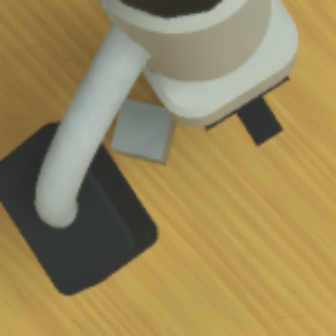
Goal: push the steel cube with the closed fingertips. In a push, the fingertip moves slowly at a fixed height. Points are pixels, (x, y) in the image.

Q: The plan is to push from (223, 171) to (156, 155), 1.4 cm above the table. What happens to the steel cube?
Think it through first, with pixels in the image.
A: In the image, it goes mostly left.
The center of mass is at (145, 132).
The push's line passes below the center of mass.
Pushing left, below the center of mass, turns it clockwise.
Answer: It slides, and turns clockwise by about 30° (seen from above).
